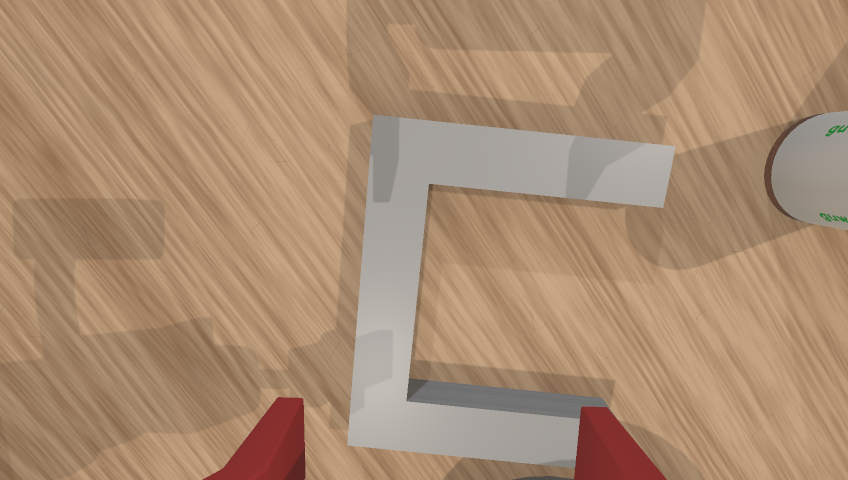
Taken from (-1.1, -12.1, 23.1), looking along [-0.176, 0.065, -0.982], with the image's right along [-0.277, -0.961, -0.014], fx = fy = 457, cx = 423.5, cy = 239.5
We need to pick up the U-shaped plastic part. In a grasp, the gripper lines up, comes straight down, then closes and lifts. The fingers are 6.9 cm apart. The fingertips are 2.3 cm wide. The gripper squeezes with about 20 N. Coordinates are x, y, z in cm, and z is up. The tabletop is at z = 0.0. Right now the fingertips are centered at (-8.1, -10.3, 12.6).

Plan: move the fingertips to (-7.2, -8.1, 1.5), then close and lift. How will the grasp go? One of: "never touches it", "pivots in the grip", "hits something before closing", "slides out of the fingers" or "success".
success
